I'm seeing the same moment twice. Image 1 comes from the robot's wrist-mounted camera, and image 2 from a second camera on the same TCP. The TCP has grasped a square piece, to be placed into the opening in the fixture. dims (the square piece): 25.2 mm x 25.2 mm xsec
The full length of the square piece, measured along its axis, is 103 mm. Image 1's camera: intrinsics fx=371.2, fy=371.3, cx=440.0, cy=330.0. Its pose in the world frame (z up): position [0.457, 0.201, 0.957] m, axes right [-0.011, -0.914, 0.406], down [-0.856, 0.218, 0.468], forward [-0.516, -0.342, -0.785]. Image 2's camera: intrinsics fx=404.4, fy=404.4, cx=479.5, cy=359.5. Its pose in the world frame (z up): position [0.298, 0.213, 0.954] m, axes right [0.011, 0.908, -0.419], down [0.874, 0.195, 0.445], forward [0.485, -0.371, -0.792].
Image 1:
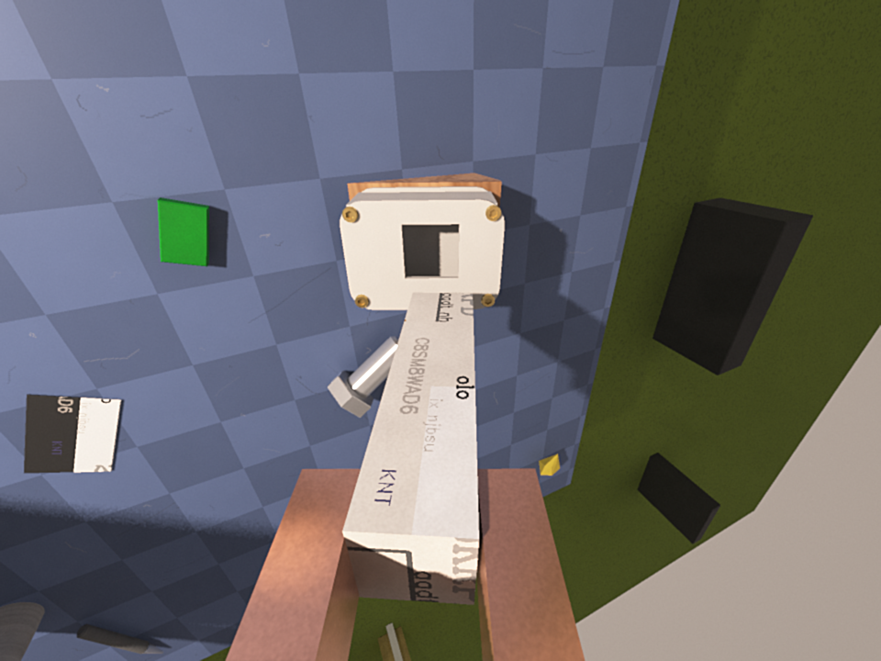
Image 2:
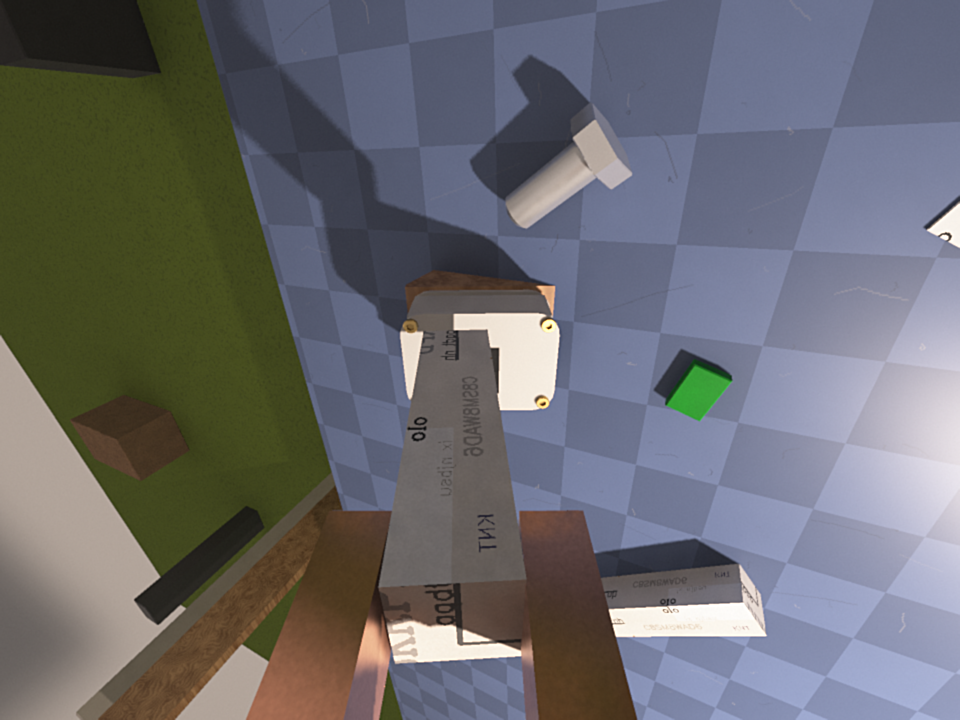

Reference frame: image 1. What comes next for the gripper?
Tilt the square piece's back end 3° right, pivoting on its tip. Move the square piece 6 mm left and 21 mm to the near side. Then push it straight in.
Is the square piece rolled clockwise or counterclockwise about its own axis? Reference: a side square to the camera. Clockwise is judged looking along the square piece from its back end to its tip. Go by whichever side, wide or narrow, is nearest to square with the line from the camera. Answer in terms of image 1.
Counterclockwise
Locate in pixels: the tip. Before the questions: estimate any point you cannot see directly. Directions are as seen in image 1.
x=442, y=319
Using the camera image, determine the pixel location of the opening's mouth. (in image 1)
x=431, y=252
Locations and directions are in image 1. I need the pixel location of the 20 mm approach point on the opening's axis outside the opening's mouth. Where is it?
x=429, y=268
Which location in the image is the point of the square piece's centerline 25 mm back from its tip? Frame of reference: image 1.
x=439, y=351
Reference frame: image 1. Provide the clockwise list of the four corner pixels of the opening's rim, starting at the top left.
x=401, y=224, x=459, y=224, x=458, y=278, x=404, y=278
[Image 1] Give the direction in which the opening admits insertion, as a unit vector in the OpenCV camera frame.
[0.01, -0.52, 0.86]
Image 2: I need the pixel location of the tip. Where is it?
x=456, y=358
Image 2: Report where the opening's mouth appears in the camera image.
x=472, y=371
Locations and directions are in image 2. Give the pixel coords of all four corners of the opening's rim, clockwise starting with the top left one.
x=444, y=347, x=499, y=347, x=498, y=393, x=447, y=393
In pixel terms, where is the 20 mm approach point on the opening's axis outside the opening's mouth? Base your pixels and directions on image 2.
x=471, y=394
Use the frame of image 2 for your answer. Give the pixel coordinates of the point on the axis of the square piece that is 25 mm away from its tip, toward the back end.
x=456, y=392
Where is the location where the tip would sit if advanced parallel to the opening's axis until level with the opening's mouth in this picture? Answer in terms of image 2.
x=460, y=331
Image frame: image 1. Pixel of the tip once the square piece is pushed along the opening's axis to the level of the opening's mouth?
x=442, y=293
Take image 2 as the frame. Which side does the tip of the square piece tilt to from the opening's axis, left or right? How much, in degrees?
3° left
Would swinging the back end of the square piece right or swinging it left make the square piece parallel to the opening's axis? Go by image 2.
Left
